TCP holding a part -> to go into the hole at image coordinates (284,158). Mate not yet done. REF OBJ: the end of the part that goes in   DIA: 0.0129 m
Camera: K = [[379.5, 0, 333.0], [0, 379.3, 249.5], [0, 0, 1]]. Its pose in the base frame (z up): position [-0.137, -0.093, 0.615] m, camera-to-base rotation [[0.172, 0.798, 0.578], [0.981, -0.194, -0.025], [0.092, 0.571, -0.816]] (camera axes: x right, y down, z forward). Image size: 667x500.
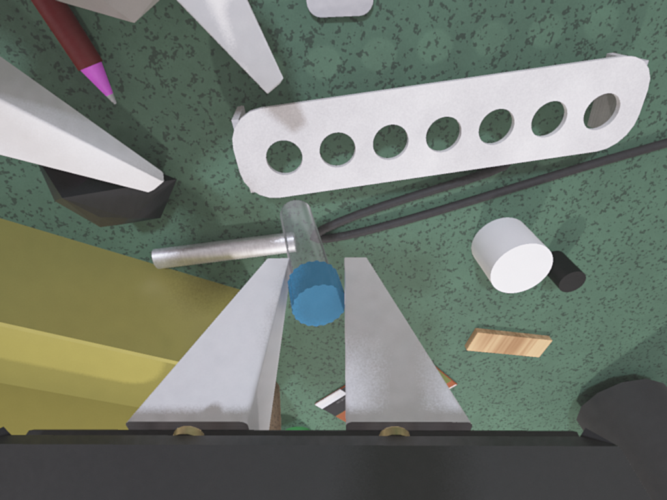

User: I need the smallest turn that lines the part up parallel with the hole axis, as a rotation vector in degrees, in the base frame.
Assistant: [6, -1, 0]
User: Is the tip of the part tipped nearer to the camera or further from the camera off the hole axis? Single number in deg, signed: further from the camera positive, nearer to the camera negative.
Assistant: 0.6
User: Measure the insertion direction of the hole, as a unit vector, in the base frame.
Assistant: [0.00, 0.00, -1.00]
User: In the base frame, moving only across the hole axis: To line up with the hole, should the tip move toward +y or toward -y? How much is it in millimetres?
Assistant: 1.8 mm -y
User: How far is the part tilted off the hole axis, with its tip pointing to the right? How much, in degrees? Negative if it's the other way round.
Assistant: -6.5
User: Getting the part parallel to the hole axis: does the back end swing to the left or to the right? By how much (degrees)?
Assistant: 6.5 degrees left
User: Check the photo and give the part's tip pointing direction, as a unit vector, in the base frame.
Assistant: [-0.02, -0.11, -0.99]
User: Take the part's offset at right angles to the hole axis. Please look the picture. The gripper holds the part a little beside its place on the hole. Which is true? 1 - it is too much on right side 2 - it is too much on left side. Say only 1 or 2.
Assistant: 1
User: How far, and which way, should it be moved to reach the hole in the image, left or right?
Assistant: 4.8 mm left
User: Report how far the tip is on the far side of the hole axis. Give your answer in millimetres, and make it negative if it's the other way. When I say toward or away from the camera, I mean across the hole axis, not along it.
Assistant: 12.1
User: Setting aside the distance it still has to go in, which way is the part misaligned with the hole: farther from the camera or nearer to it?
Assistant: Farther
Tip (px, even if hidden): [295, 213]
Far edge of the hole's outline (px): [284, 175]
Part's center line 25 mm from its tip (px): [304, 247]
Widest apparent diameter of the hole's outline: 37 px
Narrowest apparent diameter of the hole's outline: 34 px
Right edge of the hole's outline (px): [302, 158]
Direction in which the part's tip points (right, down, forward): [-0.20, -0.56, 0.80]
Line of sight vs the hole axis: 21.3 degrees
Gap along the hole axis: 28.5 mm
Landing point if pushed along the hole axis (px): [294, 183]
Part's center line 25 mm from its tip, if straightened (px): [296, 248]
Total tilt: 6.5 degrees
